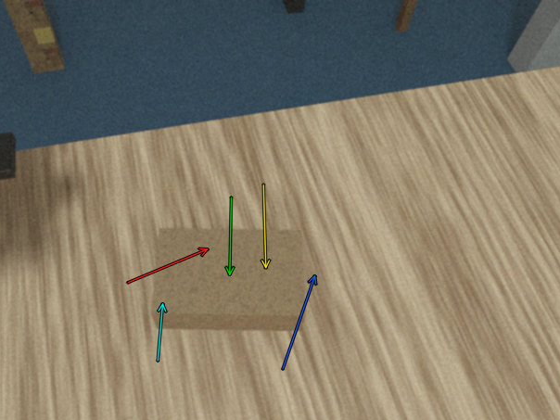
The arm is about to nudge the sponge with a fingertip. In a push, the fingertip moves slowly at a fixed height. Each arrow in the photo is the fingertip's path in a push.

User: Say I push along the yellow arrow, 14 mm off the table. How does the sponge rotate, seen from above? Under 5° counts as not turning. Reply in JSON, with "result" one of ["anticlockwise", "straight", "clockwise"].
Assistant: {"result": "clockwise"}

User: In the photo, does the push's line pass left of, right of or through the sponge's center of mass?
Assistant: Right of it

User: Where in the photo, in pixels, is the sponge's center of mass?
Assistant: (229, 279)

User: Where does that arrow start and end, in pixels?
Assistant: From (263, 184) to (265, 267)
